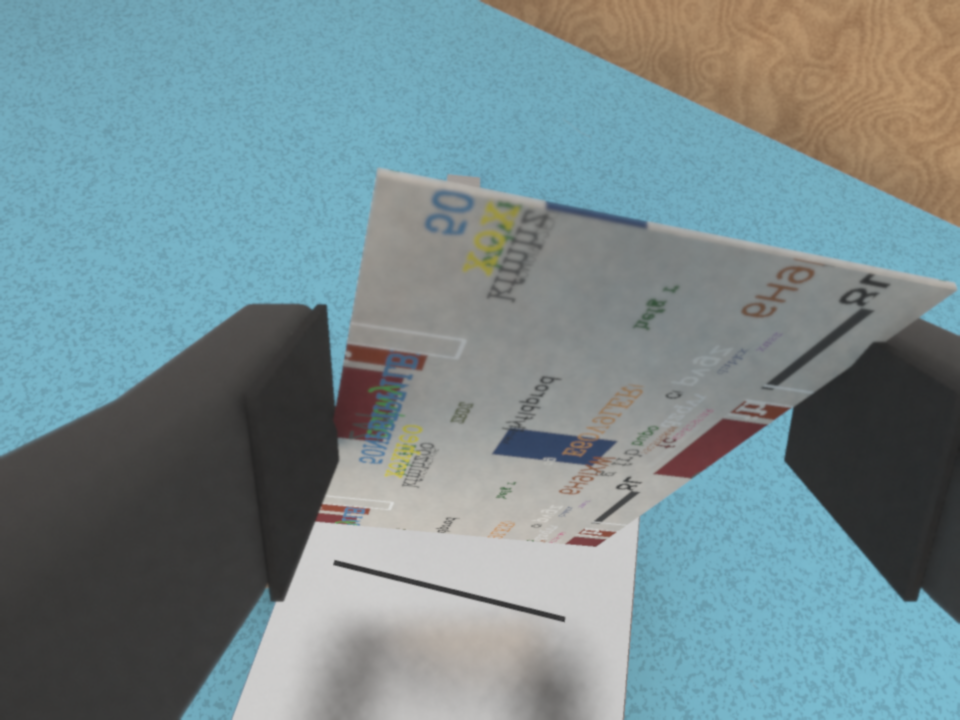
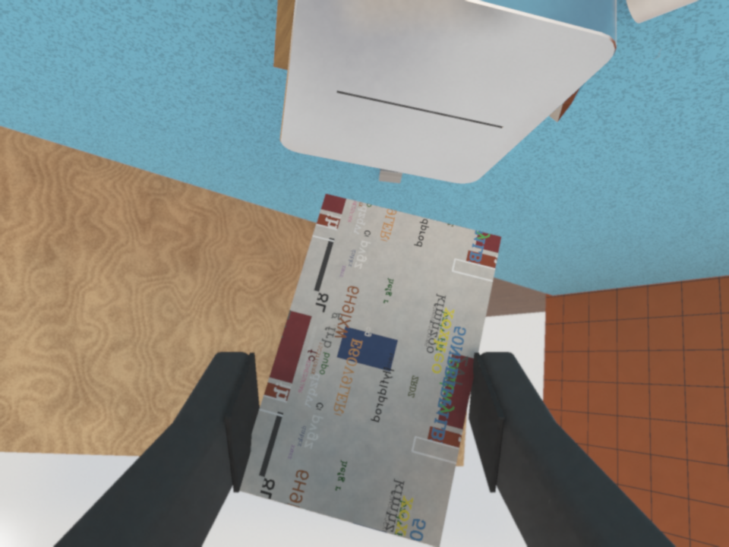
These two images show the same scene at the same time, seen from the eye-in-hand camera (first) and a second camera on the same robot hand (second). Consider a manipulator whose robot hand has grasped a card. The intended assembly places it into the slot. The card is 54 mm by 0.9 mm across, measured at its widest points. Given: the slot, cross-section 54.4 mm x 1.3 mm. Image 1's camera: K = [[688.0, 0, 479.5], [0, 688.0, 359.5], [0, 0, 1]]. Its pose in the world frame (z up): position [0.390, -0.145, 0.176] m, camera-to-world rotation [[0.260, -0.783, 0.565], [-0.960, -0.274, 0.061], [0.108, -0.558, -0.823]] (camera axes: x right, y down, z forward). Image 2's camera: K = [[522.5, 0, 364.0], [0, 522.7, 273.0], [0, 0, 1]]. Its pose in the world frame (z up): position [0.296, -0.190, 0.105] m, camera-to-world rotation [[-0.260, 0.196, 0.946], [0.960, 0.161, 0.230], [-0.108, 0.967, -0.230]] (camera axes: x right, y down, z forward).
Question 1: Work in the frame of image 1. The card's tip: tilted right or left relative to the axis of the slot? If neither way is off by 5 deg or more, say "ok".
Left
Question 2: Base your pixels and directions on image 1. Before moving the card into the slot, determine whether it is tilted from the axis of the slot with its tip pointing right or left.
Left
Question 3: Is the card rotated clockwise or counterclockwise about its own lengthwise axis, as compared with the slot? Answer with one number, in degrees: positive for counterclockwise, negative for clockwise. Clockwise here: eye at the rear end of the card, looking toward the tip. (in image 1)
12
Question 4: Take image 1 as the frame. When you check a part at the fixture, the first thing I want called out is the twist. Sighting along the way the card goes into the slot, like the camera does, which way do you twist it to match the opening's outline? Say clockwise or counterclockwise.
clockwise
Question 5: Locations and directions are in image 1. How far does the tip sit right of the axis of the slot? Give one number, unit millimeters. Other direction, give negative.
-0.3
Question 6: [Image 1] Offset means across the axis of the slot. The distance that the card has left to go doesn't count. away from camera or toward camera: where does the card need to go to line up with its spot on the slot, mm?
toward camera, 1.1 mm
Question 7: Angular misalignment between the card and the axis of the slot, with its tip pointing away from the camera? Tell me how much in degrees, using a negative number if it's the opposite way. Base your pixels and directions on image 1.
1
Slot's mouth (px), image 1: (448, 590)
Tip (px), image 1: (461, 532)
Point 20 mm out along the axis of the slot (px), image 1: (455, 563)
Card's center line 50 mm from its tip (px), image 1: (551, 417)
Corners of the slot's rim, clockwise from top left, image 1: (338, 560), (561, 615), (560, 621), (336, 566)
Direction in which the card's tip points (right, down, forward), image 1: [-0.25, 0.50, 0.83]
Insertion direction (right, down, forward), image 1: [-0.11, 0.56, 0.82]
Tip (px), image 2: (412, 215)
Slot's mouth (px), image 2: (422, 110)
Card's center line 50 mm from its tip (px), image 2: (370, 379)
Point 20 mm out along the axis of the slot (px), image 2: (416, 169)
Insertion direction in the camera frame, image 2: [0.11, -0.97, 0.23]
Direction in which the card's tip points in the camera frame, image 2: [0.25, -0.93, 0.27]
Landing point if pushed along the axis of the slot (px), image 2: (422, 112)
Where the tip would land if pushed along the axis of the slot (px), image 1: (448, 585)
